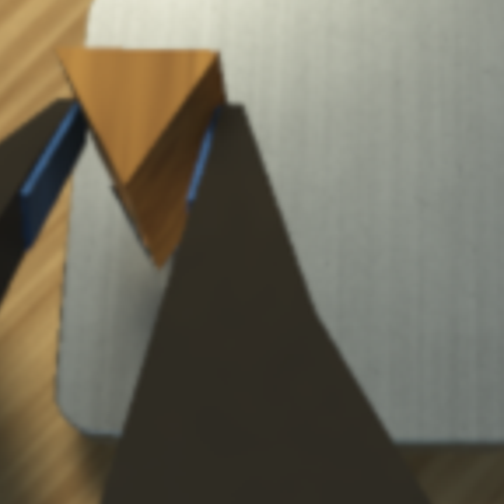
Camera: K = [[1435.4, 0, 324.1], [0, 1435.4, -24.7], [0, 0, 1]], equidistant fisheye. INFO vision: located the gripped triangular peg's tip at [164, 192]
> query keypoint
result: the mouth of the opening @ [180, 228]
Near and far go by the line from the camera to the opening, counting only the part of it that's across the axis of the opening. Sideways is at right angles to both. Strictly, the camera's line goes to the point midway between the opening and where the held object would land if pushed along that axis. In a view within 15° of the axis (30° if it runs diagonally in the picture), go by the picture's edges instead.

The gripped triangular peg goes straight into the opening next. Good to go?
Not yet. Move the gripped triangular peg 1 mm closer to the camera. Then slide it straight in.
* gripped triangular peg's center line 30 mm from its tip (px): [133, 96]
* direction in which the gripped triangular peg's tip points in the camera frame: [0.01, 0.47, 0.88]
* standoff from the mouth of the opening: 13 mm
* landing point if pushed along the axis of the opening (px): [175, 223]
